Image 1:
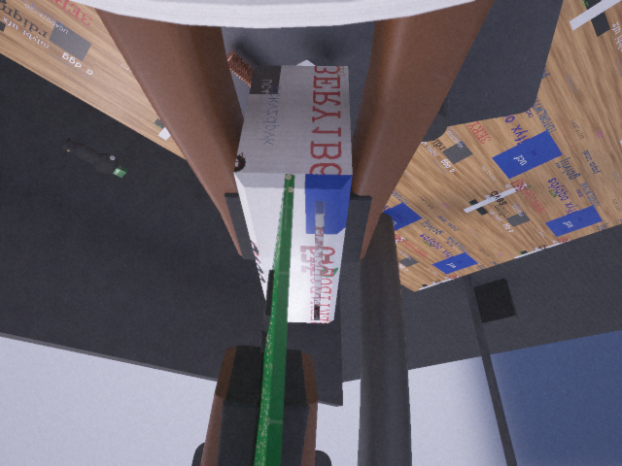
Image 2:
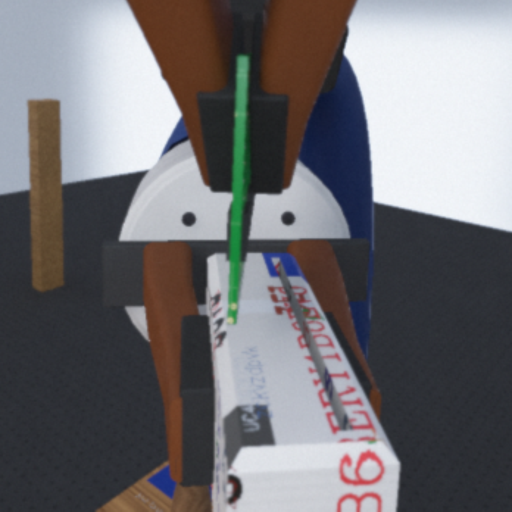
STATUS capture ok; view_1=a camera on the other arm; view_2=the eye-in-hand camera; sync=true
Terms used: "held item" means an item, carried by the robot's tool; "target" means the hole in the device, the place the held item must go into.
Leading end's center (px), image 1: (274, 270)
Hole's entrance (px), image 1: (317, 276)
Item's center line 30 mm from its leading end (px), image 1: (264, 407)
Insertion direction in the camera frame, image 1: [0.04, -0.83, 0.56]
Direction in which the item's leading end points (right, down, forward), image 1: [0.02, -0.83, 0.55]
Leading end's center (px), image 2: (243, 253)
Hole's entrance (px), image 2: (300, 319)
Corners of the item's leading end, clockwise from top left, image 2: (247, 212), (252, 212), (236, 321), (227, 321)
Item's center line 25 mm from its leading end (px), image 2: (248, 146)
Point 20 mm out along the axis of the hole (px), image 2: (305, 225)
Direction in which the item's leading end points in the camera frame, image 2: [-0.05, 0.98, 0.19]
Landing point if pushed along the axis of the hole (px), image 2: (242, 285)
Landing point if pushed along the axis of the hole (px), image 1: (277, 242)
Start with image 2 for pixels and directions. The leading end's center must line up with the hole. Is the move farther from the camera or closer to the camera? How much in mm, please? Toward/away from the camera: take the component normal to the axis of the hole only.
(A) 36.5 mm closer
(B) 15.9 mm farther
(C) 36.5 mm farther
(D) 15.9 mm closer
D
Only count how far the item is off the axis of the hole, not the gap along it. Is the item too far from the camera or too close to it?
Too far from the camera, by 15.9 mm.
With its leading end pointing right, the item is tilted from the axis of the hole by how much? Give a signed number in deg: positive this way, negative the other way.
-1
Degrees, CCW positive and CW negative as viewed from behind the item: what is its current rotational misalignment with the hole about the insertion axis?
-9°
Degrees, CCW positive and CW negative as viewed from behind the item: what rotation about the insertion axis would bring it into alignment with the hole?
9°
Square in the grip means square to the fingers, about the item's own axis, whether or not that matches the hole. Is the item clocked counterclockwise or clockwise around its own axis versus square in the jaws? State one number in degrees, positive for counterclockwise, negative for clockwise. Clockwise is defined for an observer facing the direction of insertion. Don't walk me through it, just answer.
0
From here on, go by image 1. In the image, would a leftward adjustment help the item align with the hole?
No
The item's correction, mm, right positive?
11.3 mm
